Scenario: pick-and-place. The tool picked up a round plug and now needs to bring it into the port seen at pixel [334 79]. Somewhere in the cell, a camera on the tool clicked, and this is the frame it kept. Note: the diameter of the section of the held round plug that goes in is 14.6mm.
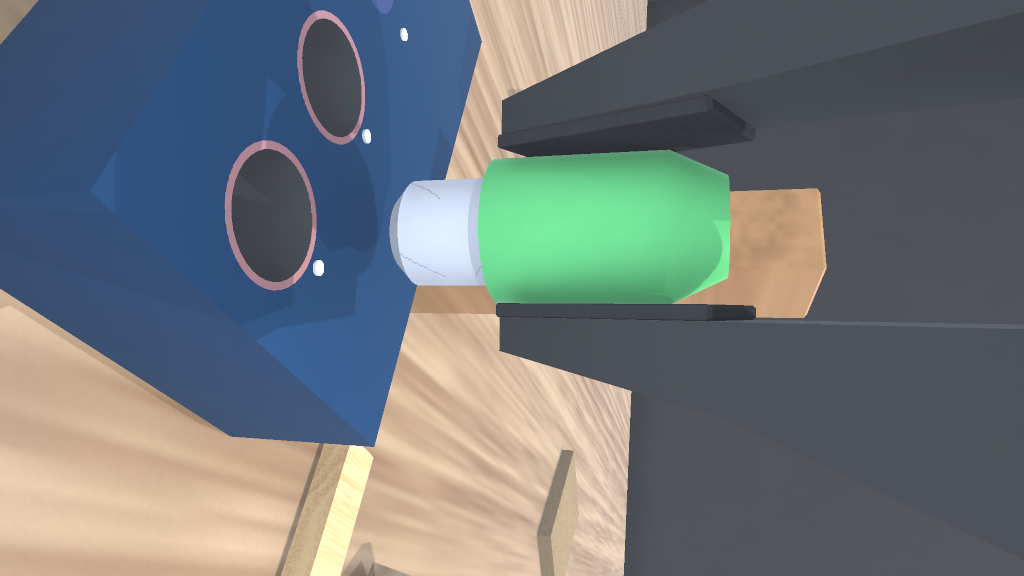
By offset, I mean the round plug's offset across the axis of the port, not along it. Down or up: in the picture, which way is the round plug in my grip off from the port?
down

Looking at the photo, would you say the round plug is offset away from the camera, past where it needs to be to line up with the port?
Yes
